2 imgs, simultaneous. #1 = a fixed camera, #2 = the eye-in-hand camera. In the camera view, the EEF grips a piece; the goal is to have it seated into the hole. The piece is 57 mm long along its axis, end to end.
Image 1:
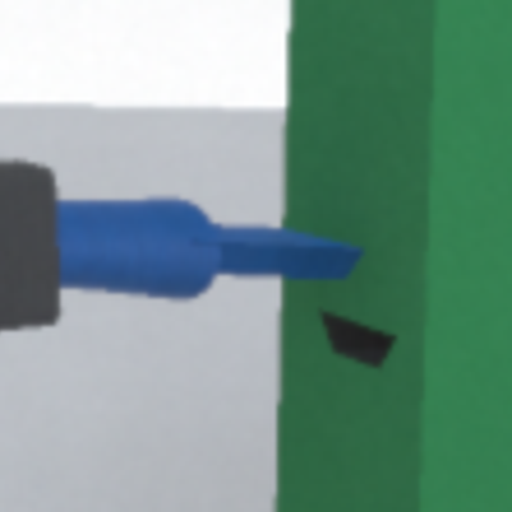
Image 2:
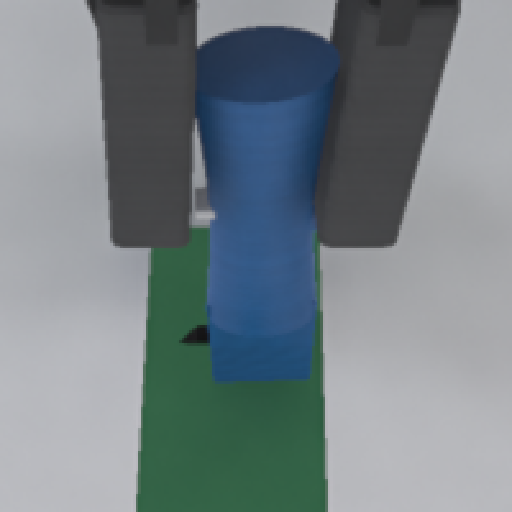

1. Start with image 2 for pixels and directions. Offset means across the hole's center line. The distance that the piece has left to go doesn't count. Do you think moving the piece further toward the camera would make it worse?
Yes
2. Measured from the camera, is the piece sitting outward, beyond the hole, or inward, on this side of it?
Inward
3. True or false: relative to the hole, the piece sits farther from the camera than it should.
False
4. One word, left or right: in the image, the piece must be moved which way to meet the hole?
left
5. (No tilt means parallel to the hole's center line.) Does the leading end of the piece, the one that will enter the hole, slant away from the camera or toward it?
away
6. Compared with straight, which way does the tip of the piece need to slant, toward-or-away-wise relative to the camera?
Toward the camera
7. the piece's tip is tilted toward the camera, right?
no
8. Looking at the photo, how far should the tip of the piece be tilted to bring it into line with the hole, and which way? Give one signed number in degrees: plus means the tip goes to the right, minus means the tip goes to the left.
-3°
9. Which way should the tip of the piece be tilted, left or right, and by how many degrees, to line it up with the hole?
Left, 3 degrees
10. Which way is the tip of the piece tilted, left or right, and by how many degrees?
Right, 3 degrees
